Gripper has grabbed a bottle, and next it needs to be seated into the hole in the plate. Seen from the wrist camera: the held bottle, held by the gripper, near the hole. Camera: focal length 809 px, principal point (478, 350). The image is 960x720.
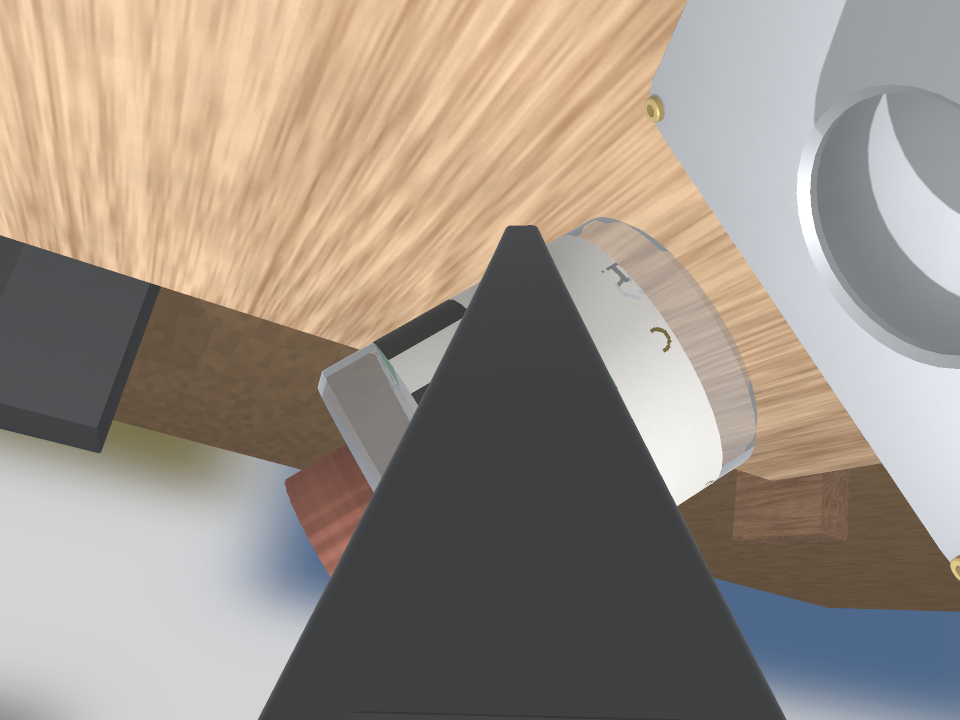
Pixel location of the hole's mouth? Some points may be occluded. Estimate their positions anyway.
(904, 233)
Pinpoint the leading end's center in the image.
(667, 337)
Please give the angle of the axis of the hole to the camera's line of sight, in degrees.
49°
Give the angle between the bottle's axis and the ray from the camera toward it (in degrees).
69°
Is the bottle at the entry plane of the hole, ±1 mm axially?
No
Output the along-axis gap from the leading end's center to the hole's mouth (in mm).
51.2 mm
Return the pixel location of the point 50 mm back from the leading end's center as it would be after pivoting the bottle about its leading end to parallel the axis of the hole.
(413, 461)
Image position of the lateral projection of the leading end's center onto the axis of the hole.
(680, 344)
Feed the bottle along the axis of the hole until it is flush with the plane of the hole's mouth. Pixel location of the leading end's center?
(888, 229)
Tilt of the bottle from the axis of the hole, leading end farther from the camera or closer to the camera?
Closer
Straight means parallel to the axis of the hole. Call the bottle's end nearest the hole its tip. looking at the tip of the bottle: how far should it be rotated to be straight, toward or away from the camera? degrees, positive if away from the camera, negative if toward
+4°
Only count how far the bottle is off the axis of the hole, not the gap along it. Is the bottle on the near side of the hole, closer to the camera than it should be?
No
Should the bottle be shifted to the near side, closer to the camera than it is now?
Yes
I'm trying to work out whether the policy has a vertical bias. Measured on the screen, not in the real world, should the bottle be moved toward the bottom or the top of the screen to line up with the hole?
Bottom
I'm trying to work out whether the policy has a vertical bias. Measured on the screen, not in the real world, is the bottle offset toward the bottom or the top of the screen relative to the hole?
Top
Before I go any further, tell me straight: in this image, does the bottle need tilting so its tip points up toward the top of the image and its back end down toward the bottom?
No
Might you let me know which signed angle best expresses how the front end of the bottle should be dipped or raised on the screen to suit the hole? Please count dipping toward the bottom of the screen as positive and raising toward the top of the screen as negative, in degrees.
+5°
